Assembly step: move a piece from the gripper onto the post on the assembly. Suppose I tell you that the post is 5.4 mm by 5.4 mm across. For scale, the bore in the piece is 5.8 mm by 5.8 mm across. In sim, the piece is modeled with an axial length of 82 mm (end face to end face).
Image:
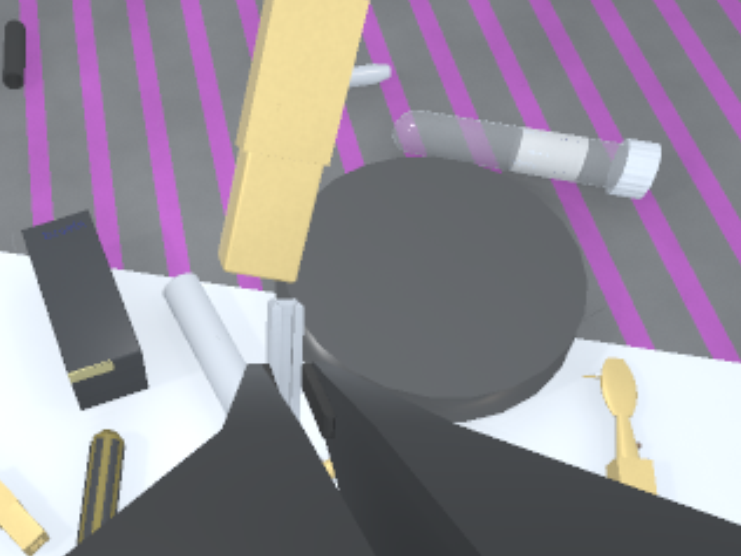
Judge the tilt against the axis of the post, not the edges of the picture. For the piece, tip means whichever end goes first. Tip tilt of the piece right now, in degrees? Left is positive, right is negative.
+11°
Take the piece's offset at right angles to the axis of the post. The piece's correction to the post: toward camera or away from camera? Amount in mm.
Away from camera, 14 mm.
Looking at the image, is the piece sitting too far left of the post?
Yes
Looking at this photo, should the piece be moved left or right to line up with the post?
It should be moved right.
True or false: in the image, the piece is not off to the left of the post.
False
